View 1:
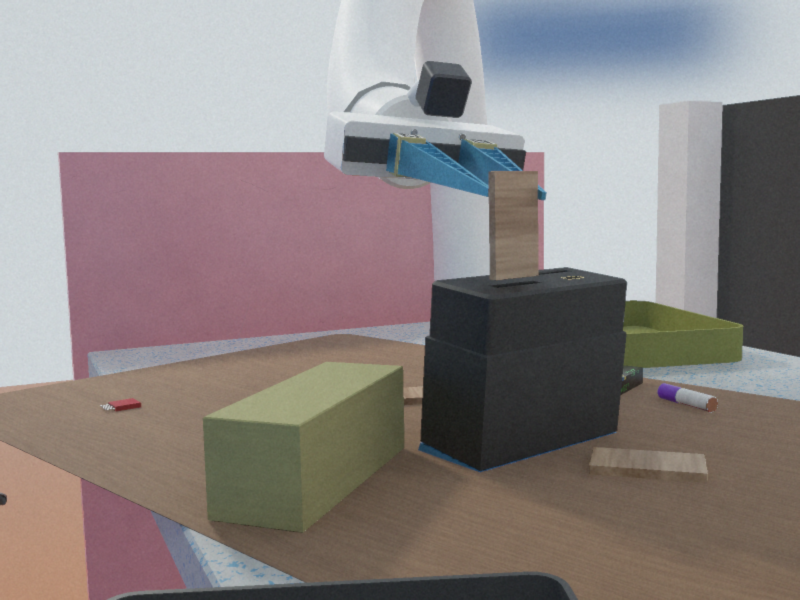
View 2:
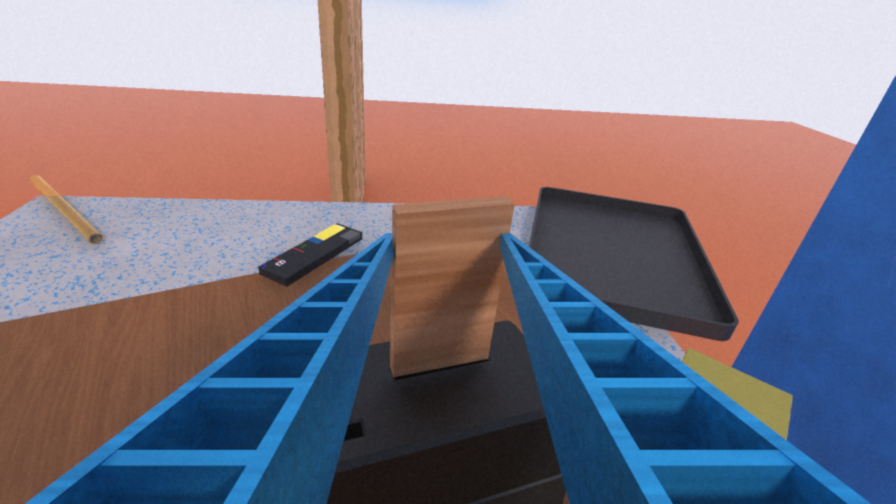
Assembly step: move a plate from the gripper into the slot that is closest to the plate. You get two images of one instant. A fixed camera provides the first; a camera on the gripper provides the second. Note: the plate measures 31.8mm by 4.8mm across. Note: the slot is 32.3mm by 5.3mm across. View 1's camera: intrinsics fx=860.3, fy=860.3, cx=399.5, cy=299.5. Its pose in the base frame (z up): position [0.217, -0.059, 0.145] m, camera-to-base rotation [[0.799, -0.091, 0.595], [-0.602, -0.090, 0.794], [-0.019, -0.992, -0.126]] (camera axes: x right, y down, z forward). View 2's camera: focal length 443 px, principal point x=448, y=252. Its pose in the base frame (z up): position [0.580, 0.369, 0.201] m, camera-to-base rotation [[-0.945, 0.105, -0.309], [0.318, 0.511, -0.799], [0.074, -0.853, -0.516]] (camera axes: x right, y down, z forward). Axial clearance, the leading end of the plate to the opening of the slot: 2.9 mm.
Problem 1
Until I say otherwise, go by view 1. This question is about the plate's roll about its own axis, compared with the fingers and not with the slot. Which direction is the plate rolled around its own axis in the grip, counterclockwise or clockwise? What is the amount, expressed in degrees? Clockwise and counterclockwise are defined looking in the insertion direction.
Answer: Counterclockwise, 19°
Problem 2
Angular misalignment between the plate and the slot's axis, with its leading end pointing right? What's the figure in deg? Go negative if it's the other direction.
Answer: 4
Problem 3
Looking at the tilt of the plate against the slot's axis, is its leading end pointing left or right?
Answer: Right
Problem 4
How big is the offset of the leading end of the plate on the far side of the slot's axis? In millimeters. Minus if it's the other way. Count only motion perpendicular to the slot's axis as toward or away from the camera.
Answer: 2.8
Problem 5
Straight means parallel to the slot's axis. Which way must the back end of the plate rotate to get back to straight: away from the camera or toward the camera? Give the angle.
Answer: Toward the camera, 4°
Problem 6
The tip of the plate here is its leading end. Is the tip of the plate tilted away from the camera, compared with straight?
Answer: No
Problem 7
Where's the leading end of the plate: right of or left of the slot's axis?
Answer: Left
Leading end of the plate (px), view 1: x=514, y=277
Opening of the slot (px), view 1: x=515, y=284
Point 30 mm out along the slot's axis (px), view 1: x=519, y=228
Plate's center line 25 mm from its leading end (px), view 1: x=514, y=231
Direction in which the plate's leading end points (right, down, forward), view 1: [0.03, 0.99, 0.12]
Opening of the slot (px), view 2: x=441, y=363
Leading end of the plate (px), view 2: x=439, y=362
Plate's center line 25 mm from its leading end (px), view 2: x=445, y=301
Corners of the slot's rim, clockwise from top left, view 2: x=391, y=368, x=482, y=350, x=488, y=359, x=395, y=378
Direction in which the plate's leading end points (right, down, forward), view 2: [-0.08, 0.85, 0.52]
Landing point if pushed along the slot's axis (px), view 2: x=439, y=369
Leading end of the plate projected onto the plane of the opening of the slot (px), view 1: x=514, y=283
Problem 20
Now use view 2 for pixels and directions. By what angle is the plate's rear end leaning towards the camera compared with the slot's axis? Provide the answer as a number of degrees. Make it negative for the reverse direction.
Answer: 6
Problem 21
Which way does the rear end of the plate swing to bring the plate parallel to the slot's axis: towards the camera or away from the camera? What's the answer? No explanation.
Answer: Away
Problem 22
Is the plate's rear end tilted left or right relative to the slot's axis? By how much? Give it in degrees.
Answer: Right, 2°
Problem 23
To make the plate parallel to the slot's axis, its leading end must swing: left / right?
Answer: Right
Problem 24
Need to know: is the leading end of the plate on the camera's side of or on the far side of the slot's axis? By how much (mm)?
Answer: Camera's side, 2.9 mm
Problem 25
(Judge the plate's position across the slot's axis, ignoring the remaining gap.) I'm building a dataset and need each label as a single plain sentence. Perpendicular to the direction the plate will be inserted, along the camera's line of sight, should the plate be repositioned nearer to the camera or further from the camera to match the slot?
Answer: It should be repositioned further from the camera.
